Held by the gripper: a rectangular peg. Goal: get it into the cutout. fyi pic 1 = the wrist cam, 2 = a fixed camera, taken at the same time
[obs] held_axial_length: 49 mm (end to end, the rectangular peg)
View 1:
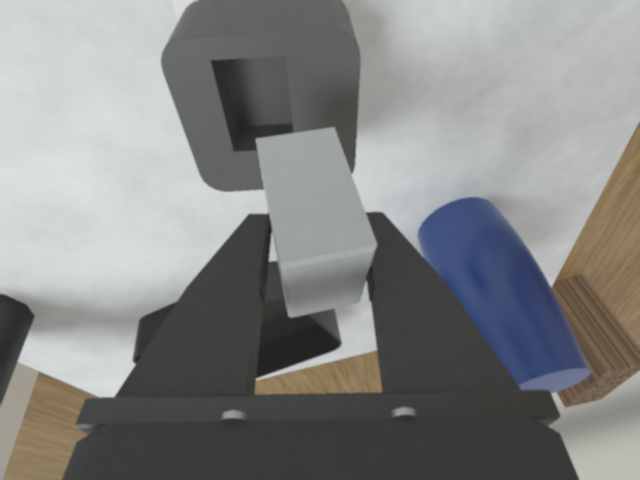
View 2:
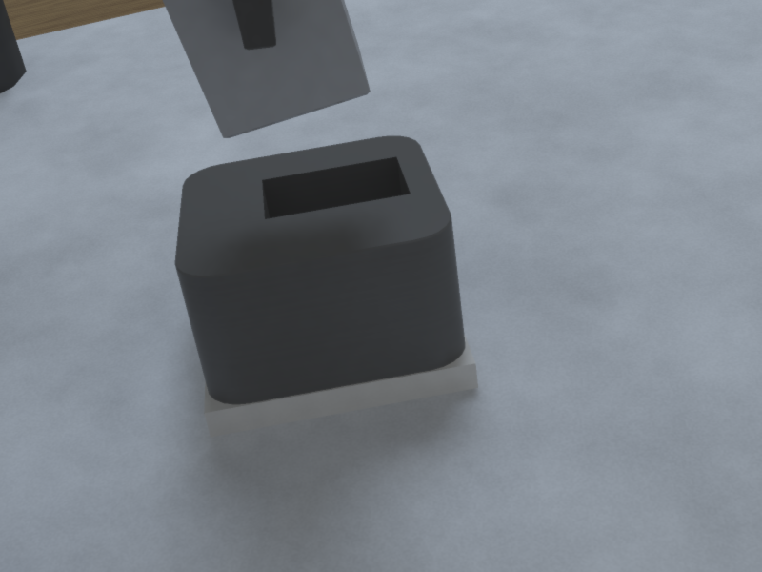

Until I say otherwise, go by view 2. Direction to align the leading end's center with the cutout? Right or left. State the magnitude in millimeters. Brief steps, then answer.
Leading end at [294, 94], cutout at [333, 186]
Gap along the axis ≈ 34.8 mm
Pushed straight in, it lands at [315, 212]
Its miss has a component of 21.9 px left
Scale that way ≈ 3.48 px/mm
Offset = 21.9 / 3.48 = 6.3 mm
Answer: 6.3 mm right
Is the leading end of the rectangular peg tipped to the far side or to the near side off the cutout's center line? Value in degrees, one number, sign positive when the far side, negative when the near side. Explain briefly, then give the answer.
Leading end at [294, 94]
10 mm back along its center line: [282, 61]
If it were straight, that would be at [288, 57]
The difference has a component of 1.9 px to the near side
At about 1.13 px/mm, that's 1.9 / 1.13 = 1.7 mm
Its tail end leans asin(1.7 / 10) = 10° that way, so its leading end points to the far side
Answer: +10
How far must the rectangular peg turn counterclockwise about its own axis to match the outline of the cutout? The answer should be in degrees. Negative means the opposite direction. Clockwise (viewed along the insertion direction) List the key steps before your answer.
Across its leading end, its midline runs from [228, 115] to [361, 73]
Matched to the cutout, that would run from [228, 116] to [361, 72]
So it's rolled about 2° clockwise
Answer: +2
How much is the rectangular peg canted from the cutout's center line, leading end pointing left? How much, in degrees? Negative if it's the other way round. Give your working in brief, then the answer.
Leading end at [294, 94]
10 mm back along its center line: [282, 61]
If it were straight, that would be at [288, 57]
The difference has a component of 6.2 px left
At about 3.86 px/mm, that's 6.2 / 3.86 = 1.6 mm
Its tail end leans asin(1.6 / 10) = 9° that way, so its leading end points right
Answer: -9
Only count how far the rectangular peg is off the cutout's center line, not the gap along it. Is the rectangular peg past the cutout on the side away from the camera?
No
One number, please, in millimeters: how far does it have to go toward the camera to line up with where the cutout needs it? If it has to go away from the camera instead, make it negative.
-15.8 mm
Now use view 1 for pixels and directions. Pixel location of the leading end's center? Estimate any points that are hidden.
[296, 171]
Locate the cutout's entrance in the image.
[256, 108]
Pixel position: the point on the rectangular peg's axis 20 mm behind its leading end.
[308, 213]
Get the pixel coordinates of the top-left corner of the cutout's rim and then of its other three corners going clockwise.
[210, 60], [285, 55], [294, 147], [233, 151]
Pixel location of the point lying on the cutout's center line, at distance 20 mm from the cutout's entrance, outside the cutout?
[254, 135]
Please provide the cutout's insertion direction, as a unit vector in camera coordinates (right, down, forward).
[-0.06, -0.75, 0.65]
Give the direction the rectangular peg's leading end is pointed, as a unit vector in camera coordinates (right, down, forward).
[-0.23, -0.83, 0.51]
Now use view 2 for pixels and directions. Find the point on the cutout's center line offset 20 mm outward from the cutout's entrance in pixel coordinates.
[322, 122]
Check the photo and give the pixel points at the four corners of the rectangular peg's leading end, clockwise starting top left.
[227, 94], [356, 53], [366, 94], [229, 138]
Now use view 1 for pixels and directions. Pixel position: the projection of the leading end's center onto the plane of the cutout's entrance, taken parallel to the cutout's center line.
[295, 120]
